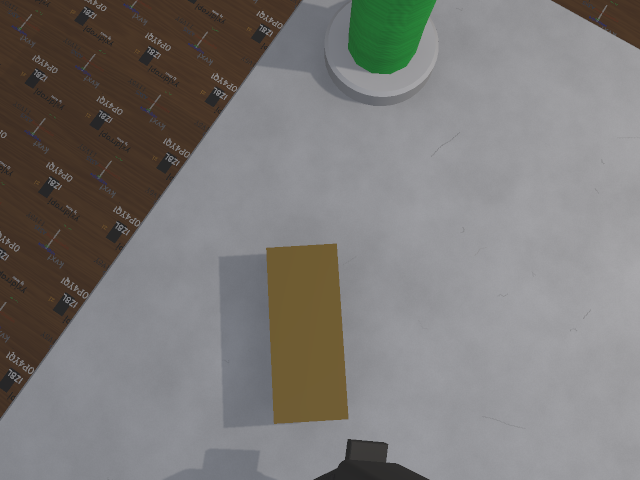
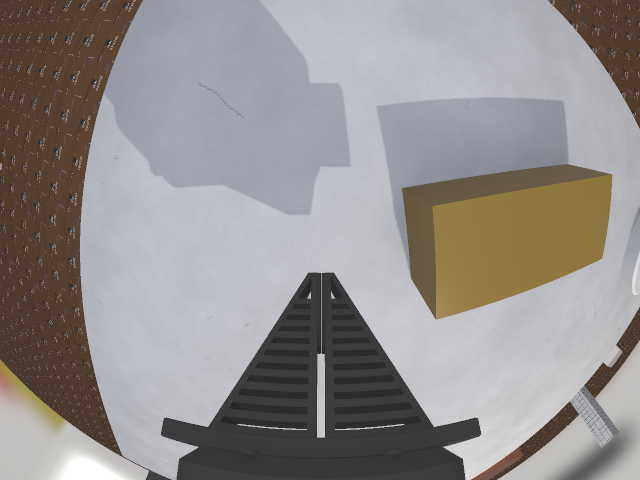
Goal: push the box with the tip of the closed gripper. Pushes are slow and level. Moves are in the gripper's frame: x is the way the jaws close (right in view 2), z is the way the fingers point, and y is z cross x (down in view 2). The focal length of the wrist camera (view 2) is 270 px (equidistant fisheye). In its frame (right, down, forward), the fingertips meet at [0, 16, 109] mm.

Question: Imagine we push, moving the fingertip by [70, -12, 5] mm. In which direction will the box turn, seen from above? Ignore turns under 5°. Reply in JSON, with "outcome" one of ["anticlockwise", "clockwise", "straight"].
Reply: {"outcome": "straight"}

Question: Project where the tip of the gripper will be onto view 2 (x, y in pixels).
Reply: [479, 249]
